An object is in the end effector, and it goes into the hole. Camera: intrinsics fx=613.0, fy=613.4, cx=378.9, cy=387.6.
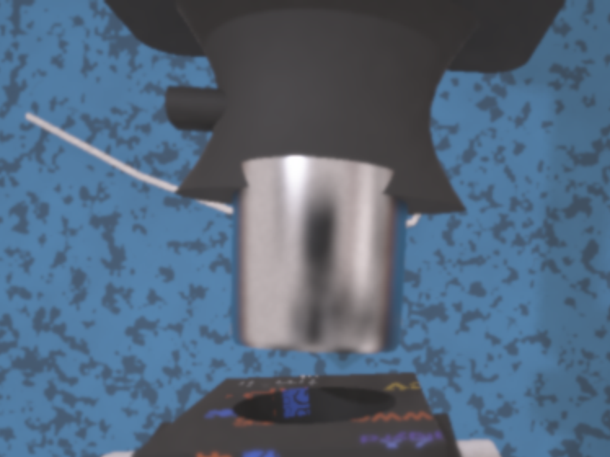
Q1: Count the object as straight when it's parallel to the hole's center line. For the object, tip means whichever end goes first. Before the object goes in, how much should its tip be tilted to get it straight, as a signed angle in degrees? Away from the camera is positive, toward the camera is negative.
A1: +3.5°
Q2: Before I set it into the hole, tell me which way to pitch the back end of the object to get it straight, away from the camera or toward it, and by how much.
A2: Toward the camera by 3.5°
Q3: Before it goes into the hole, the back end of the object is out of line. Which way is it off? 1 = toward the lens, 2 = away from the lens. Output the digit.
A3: 2
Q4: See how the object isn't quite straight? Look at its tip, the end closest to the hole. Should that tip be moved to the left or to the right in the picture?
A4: Right
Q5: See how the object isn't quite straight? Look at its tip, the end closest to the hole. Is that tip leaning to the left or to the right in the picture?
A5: Left
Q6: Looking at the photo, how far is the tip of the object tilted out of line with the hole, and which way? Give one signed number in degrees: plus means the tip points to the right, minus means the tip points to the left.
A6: -4.9°
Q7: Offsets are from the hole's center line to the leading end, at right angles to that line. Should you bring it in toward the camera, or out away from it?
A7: Out away from it
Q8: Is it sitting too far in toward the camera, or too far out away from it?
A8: Too far in toward the camera
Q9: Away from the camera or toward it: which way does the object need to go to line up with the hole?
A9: away
